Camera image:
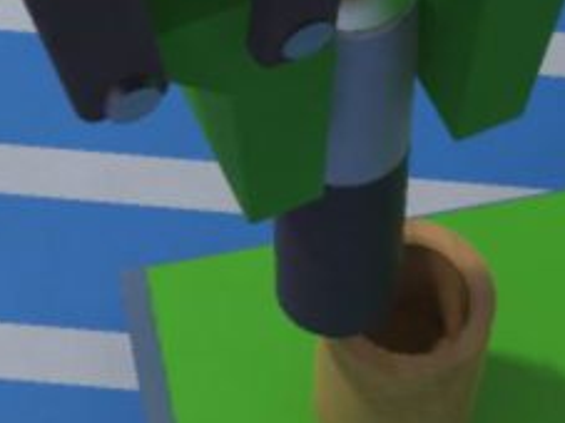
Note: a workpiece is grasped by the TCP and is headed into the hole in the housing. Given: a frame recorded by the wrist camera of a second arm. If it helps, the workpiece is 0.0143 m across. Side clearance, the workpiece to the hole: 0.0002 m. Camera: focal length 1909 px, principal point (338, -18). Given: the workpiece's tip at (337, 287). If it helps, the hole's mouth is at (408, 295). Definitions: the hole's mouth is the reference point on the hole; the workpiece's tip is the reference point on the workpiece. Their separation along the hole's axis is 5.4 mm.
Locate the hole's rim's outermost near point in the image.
(402, 352)
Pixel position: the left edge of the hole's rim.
(346, 287)
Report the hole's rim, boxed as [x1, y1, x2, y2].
[346, 240, 470, 352]
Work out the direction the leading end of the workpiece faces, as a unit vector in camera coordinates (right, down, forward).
[-0.02, 0.70, 0.72]
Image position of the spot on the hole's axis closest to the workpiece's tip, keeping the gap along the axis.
(412, 273)
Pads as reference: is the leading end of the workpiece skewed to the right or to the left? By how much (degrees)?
2.5° left
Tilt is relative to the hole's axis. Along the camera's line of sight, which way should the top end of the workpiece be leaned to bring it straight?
Toward the camera
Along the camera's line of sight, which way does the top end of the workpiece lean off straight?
Away from the camera
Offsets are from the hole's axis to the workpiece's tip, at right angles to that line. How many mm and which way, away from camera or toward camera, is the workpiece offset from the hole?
3 mm toward the camera.
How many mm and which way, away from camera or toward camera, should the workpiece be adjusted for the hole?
3 mm away from the camera.
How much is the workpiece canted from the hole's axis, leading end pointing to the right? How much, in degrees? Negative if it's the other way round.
2.4
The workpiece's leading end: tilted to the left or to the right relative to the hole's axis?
right
